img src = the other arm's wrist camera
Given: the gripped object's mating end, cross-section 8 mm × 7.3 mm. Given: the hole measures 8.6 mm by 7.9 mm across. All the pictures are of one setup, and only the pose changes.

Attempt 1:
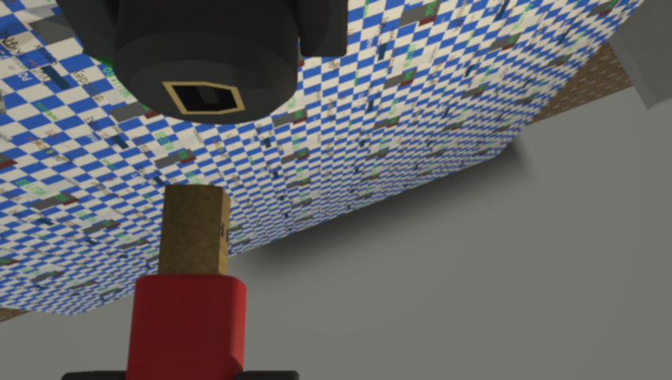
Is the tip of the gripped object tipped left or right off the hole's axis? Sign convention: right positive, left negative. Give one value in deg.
0
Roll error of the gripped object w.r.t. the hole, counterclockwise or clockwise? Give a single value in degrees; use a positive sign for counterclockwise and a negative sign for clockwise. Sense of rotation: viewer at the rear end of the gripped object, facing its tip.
0
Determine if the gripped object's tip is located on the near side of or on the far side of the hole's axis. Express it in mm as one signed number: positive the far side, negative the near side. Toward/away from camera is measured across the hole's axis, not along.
0.0
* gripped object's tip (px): (200, 191)
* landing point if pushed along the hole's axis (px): (207, 98)
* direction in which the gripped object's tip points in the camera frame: [0.00, -0.96, 0.28]
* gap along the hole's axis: 13.9 mm

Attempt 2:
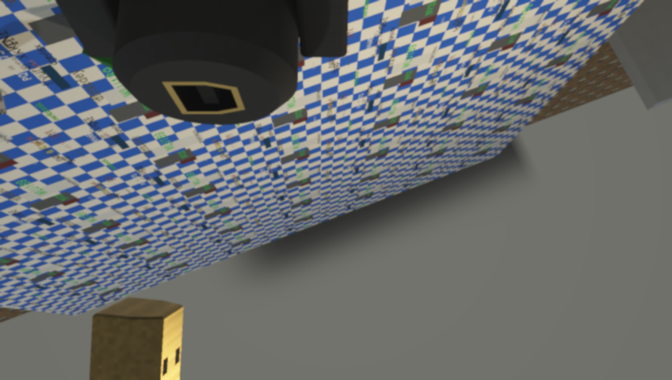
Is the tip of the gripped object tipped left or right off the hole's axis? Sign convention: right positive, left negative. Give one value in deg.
-1
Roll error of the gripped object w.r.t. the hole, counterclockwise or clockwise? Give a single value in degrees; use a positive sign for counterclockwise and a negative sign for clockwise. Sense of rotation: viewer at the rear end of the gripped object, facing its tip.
5
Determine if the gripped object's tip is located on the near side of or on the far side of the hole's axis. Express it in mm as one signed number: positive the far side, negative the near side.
-8.5
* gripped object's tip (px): (142, 307)
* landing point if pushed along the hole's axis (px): (165, 65)
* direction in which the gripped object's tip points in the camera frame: [0.07, -1.00, -0.04]
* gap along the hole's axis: 30.1 mm

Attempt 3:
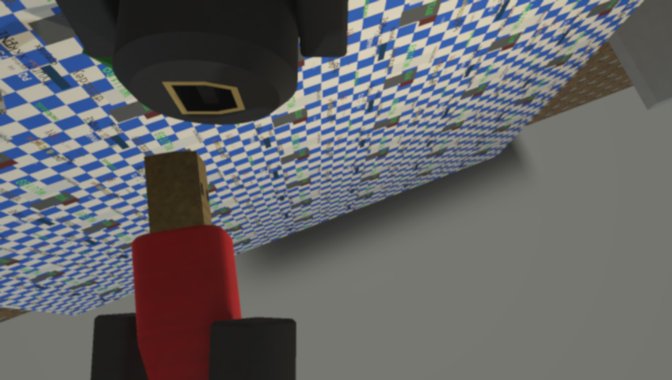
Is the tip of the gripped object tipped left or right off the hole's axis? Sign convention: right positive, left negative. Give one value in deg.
-9
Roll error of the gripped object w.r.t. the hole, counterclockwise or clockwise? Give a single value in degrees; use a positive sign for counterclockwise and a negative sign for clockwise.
0
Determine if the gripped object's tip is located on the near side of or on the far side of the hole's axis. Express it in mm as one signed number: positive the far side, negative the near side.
7.6
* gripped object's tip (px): (176, 160)
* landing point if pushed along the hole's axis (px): (180, 116)
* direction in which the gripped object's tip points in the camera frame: [-0.16, -0.95, 0.27]
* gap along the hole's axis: 7.1 mm

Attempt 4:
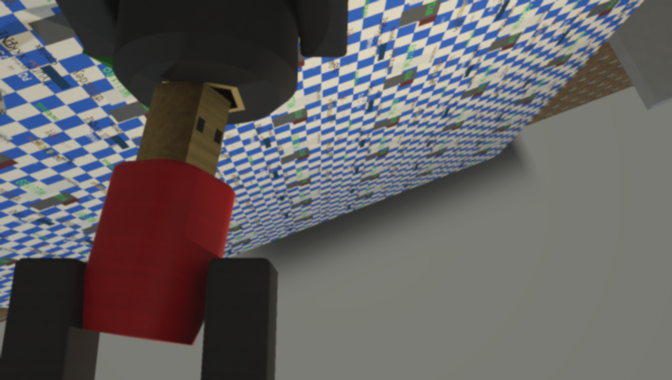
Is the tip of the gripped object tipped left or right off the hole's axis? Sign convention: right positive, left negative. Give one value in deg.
8
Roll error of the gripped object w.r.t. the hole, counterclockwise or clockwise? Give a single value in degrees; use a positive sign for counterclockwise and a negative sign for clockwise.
27
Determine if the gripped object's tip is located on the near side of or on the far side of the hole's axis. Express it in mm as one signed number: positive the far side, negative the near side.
-4.2
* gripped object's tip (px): (197, 94)
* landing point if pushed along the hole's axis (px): (197, 84)
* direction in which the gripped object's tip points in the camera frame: [0.14, -0.94, 0.31]
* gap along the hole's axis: 1.5 mm

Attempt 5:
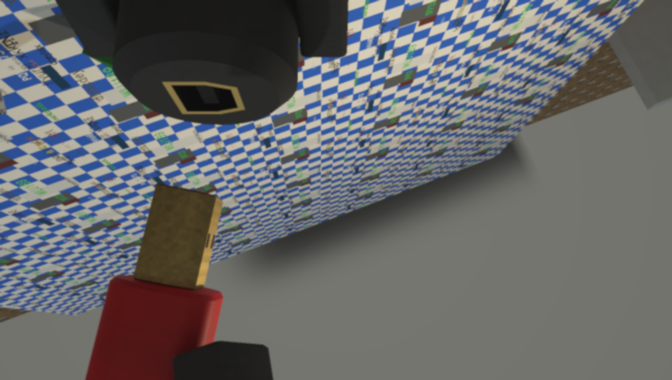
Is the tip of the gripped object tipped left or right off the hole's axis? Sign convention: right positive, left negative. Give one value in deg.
9
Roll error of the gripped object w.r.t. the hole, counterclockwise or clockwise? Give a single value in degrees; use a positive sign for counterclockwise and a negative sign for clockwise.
-3
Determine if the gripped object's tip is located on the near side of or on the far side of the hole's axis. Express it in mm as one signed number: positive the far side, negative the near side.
-3.5
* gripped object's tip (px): (192, 192)
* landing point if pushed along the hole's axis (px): (200, 87)
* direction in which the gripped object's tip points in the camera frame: [0.19, -0.97, 0.13]
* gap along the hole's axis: 15.0 mm

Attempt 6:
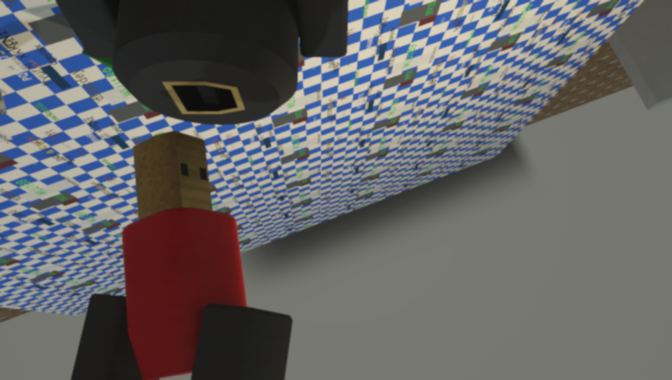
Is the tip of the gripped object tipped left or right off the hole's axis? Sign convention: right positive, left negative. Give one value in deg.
-9
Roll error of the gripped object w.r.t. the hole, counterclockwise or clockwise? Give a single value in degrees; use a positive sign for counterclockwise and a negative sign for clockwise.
33
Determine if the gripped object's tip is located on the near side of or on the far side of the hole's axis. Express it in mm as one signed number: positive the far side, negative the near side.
4.1
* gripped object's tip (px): (172, 142)
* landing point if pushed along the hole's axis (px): (175, 106)
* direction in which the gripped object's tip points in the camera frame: [-0.17, -0.94, 0.28]
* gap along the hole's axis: 5.7 mm

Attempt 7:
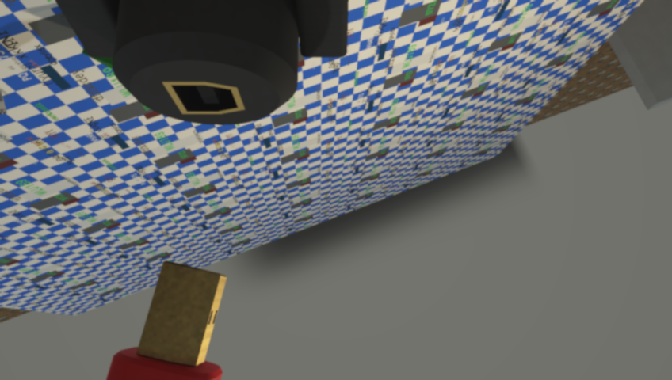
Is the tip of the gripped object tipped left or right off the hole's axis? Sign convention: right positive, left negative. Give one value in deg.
12
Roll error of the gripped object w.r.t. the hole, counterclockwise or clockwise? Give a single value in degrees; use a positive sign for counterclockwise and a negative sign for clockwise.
-3
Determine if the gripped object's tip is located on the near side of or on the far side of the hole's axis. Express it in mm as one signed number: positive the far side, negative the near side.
1.7
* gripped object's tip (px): (197, 268)
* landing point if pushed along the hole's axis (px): (209, 103)
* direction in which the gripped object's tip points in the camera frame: [0.23, -0.95, 0.20]
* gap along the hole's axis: 24.1 mm

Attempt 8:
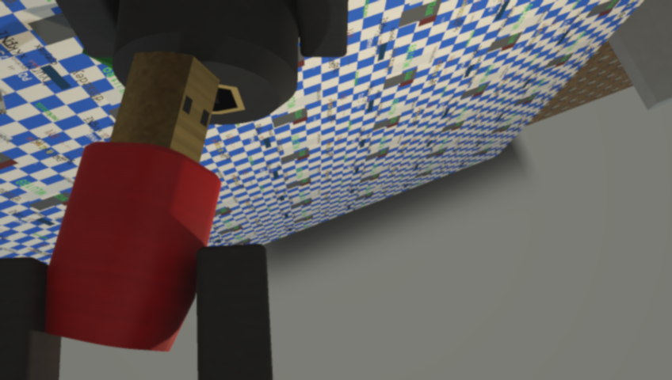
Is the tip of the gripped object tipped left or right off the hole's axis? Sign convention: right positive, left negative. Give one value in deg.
9
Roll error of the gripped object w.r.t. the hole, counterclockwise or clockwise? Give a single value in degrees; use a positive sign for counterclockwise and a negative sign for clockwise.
20
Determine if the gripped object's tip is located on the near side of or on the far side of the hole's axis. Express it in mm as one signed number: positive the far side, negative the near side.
-12.9
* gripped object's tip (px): (182, 67)
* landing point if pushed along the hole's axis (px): (183, 50)
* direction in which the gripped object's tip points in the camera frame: [0.17, -0.95, 0.26]
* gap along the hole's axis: 2.3 mm
